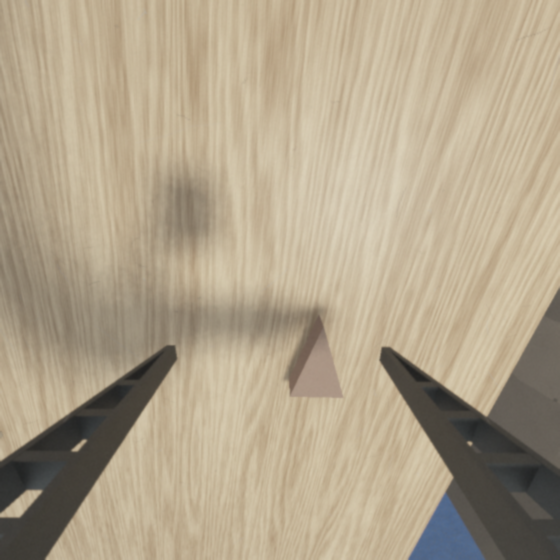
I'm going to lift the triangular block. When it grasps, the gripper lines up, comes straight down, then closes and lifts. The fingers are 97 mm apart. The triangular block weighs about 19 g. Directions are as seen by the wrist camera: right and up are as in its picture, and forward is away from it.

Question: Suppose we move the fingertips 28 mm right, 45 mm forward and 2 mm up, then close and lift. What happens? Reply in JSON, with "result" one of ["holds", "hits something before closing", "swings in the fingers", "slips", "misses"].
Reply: {"result": "holds"}

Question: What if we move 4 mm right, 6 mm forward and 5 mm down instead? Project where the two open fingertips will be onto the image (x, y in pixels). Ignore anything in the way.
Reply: [190, 357] and [382, 359]

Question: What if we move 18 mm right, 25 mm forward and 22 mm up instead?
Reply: [226, 300] and [391, 302]

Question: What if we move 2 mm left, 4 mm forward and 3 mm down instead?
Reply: [176, 354] and [372, 356]

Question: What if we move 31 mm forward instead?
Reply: [200, 335] and [357, 336]
